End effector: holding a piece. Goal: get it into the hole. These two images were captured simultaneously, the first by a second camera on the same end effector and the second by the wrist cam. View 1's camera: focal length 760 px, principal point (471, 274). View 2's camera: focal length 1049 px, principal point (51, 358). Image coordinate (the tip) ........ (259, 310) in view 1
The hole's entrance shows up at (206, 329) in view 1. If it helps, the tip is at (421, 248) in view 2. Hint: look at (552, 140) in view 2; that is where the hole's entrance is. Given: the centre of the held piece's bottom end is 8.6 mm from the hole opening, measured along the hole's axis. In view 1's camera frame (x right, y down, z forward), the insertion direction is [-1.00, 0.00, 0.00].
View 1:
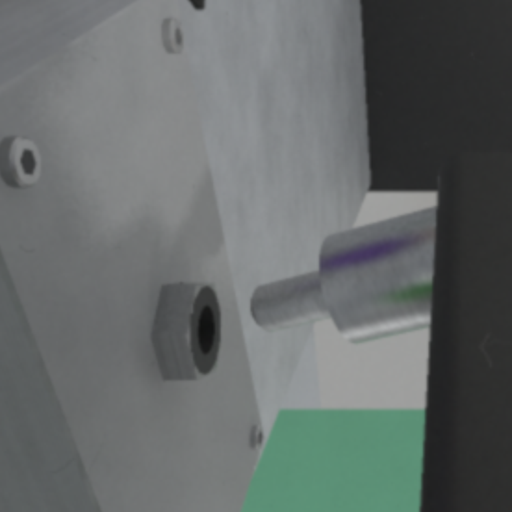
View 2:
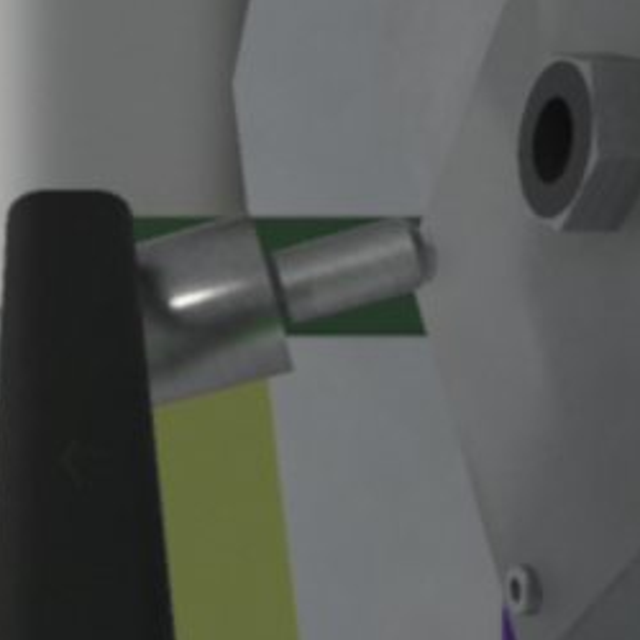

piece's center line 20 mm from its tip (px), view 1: (421, 269)
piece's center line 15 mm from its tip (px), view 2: (219, 305)
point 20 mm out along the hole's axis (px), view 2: (269, 140)
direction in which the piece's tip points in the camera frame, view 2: [0.94, -0.26, -0.20]
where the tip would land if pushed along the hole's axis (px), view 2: (539, 248)
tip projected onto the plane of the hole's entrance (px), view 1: (184, 310)

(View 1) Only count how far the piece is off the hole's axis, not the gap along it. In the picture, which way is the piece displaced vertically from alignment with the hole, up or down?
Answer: Up

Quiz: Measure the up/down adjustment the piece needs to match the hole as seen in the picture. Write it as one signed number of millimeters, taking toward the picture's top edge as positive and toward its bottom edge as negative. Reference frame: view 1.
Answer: -2.3 mm

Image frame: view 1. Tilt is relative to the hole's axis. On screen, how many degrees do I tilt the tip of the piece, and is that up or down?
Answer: 12°, up

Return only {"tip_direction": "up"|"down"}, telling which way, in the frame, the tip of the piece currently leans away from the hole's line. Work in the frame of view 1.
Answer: {"tip_direction": "down"}

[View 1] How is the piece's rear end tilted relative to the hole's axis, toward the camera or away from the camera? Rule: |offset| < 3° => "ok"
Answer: toward

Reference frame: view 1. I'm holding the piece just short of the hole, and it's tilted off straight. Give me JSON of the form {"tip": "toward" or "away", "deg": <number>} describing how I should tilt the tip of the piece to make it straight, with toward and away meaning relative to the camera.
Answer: {"tip": "toward", "deg": 15}

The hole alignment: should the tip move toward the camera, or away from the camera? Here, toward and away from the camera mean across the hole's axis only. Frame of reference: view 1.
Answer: away
